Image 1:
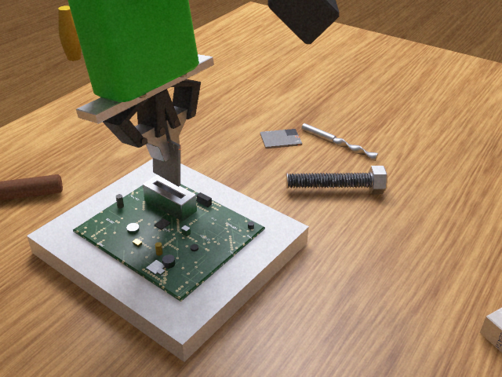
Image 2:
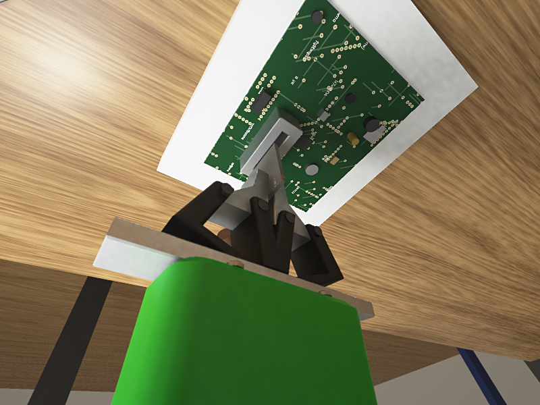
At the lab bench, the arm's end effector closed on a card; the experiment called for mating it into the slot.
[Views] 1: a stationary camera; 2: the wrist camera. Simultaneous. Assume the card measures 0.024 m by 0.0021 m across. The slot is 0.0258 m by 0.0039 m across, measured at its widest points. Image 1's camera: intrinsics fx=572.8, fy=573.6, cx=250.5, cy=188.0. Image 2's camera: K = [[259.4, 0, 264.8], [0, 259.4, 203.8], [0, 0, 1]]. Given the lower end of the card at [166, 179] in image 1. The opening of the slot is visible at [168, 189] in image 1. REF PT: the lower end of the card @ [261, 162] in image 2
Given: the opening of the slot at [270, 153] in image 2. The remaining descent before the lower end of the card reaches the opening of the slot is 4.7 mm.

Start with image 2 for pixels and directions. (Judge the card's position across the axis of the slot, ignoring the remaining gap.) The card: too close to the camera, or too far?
Too far

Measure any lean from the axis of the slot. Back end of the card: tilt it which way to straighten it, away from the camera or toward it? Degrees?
Away from the camera, 4°

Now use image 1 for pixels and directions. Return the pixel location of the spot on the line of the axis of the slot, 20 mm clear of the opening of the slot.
[166, 164]

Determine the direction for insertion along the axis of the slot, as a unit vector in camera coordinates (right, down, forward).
[-0.01, 0.79, 0.61]

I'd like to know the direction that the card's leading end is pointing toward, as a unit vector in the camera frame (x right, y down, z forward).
[-0.07, 0.80, 0.59]

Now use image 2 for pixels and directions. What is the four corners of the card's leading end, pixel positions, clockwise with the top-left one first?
[274, 142], [277, 145], [250, 179], [247, 177]

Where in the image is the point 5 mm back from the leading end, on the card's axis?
[262, 167]

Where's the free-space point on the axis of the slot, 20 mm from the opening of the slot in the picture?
[274, 176]

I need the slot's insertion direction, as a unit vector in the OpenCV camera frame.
[-0.09, -0.67, 0.73]

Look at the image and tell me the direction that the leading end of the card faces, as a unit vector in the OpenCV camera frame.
[-0.07, -0.63, 0.77]

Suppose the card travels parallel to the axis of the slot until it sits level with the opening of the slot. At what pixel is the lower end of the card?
[261, 157]

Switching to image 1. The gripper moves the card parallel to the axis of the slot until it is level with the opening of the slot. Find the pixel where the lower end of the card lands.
[167, 184]

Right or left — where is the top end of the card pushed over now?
It is pushed over to the right.

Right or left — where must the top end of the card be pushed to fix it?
It must be pushed to the left.
